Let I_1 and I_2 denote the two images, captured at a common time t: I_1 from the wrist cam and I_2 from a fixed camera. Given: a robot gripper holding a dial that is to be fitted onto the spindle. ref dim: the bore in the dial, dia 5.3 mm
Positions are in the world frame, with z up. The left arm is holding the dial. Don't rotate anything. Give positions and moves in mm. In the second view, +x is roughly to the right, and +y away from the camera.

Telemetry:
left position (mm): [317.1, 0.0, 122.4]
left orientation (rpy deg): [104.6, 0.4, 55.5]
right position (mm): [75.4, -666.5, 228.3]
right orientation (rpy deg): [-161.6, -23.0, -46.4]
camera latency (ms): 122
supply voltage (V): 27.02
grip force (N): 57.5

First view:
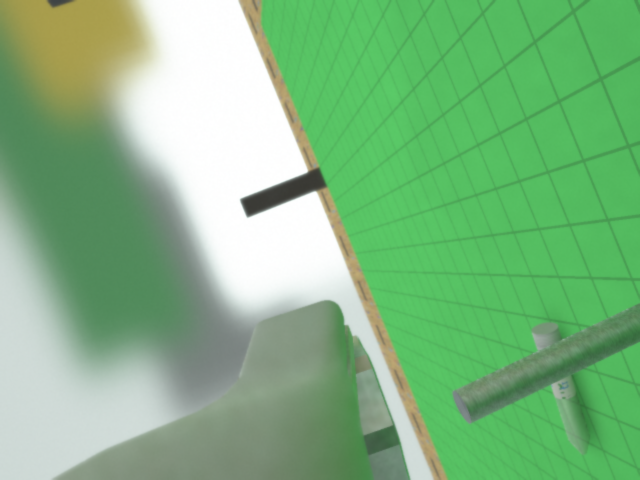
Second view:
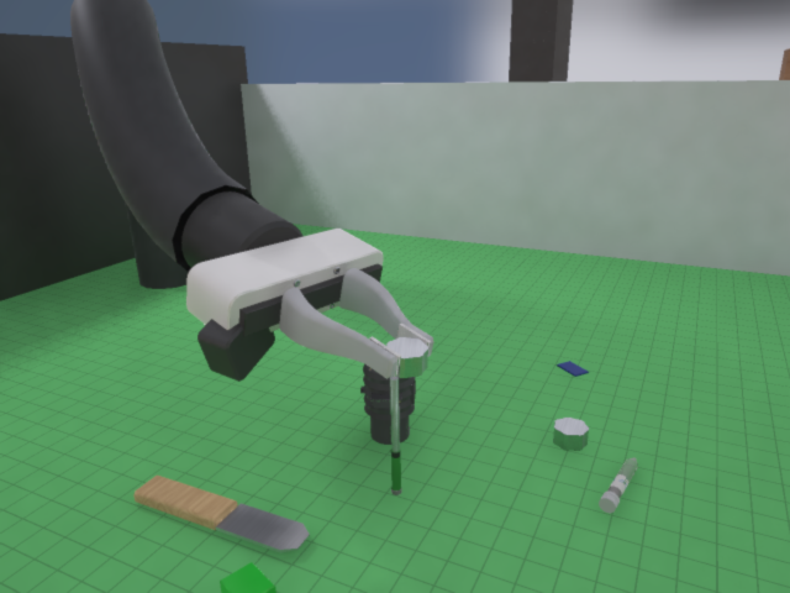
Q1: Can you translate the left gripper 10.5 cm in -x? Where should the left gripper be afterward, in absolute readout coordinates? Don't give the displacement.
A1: [212.1, 0.0, 122.4]
